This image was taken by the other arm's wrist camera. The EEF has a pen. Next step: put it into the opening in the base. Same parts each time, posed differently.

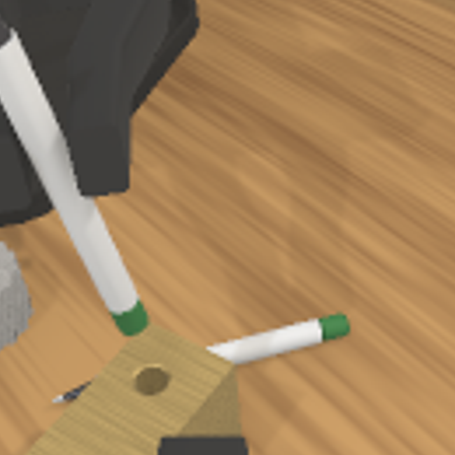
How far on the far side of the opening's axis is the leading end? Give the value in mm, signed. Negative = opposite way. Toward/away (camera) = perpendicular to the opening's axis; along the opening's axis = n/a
5.4

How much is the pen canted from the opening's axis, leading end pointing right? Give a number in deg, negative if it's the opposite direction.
9.5

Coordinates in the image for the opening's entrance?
(151,379)

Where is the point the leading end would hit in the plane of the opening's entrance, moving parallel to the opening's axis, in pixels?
(143,363)

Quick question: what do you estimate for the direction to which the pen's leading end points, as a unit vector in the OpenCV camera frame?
[0.24, 0.57, 0.79]

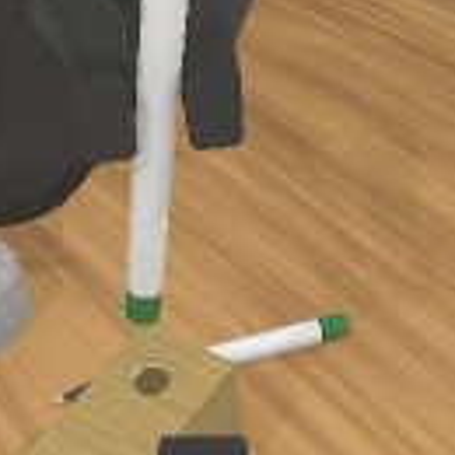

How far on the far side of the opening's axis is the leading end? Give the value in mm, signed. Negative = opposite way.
-1.1

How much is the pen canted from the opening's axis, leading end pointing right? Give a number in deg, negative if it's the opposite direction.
-11.0

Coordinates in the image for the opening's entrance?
(151,379)

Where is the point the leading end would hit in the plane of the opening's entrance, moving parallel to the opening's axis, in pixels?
(156,381)

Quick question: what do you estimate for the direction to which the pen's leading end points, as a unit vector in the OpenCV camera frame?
[-0.09, 0.67, 0.74]

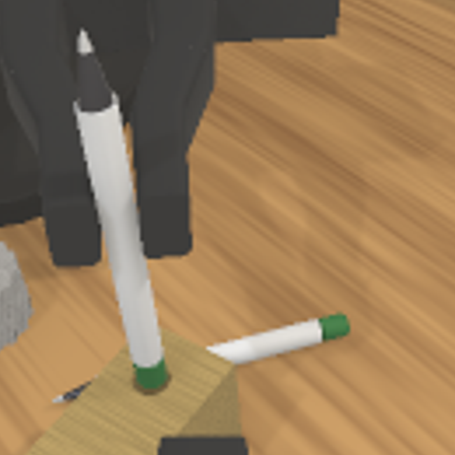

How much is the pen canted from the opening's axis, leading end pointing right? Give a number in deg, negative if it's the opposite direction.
-0.2

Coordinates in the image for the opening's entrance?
(151,379)

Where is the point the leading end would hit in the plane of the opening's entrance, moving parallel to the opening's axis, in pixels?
(152,379)

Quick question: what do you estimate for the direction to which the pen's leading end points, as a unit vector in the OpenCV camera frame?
[0.08, 0.60, 0.79]

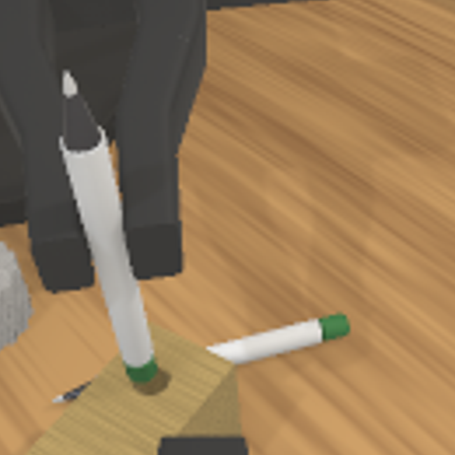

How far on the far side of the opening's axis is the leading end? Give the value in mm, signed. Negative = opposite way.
1.9

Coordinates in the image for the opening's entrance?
(151,379)

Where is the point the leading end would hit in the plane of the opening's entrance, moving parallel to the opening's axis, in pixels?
(143,374)

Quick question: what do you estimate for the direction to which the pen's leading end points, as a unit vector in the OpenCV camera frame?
[0.06, 0.48, 0.88]

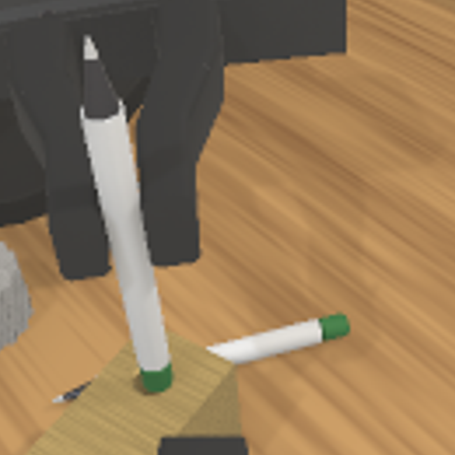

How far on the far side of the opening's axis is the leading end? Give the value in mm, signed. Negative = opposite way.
-2.0

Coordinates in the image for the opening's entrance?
(151,379)

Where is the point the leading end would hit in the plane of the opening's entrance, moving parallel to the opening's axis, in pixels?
(159,384)

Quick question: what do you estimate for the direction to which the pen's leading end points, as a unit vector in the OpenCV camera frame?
[0.08, 0.59, 0.80]
